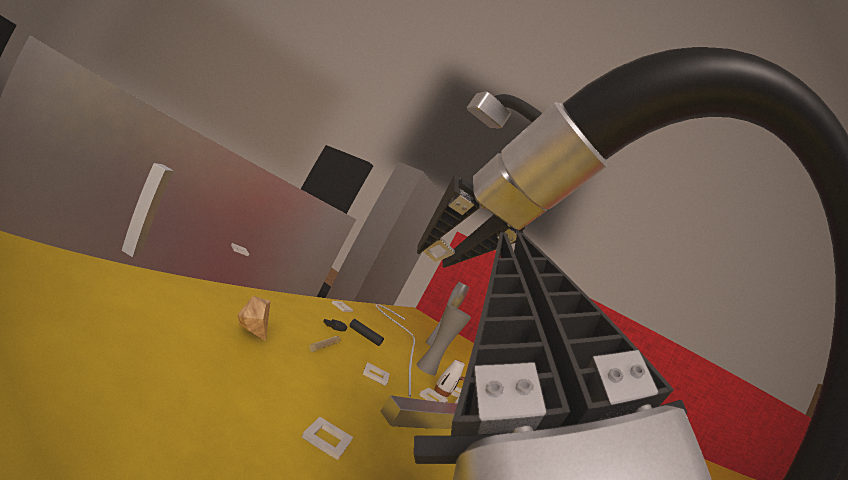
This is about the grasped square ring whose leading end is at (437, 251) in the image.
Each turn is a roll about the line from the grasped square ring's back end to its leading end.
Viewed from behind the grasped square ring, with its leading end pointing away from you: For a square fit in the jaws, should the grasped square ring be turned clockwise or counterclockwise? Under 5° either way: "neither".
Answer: clockwise
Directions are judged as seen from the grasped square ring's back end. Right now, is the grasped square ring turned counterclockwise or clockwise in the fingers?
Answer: counterclockwise
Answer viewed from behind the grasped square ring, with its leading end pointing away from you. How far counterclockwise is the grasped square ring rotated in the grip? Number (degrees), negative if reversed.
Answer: 15
